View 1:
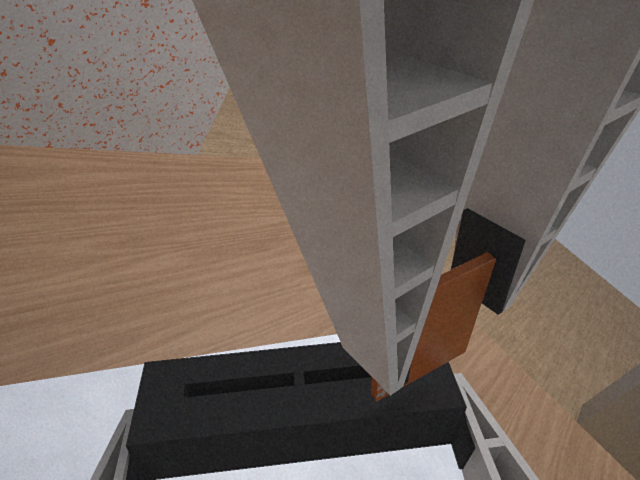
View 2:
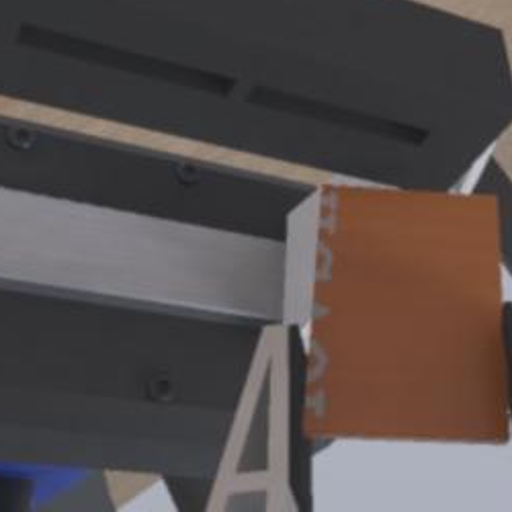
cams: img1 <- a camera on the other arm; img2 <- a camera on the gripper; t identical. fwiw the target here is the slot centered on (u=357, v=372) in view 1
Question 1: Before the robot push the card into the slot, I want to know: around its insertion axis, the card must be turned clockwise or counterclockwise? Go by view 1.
Clockwise
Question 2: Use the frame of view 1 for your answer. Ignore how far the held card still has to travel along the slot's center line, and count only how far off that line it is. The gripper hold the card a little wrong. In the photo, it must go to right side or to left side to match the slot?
Left side
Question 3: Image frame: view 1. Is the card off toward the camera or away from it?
toward
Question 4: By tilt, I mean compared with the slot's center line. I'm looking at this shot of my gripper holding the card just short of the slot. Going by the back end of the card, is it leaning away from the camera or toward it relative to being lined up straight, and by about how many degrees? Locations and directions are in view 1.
Toward the camera, 7°
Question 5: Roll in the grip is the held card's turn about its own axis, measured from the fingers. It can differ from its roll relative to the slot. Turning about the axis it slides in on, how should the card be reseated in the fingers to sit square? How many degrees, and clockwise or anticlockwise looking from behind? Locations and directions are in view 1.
9 degrees anticlockwise
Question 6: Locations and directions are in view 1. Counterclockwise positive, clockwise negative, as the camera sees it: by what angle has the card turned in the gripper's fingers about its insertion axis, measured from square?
-9°
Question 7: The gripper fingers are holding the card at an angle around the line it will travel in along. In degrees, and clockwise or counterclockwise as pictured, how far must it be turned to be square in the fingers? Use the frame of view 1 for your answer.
9 degrees, counterclockwise
